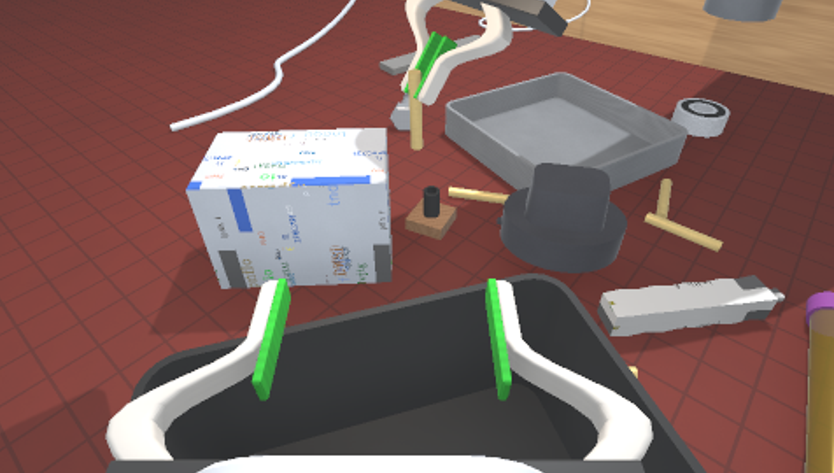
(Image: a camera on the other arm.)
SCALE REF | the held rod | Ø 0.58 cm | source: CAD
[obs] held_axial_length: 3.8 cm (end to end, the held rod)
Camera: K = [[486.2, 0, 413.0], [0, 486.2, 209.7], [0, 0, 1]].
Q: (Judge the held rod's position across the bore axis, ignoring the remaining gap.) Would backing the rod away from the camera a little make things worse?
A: No
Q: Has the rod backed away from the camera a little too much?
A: No
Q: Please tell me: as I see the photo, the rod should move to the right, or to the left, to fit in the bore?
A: To the right
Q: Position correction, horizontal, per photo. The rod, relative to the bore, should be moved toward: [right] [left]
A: Right
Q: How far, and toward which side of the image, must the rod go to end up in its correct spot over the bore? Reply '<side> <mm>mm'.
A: right 7.6mm
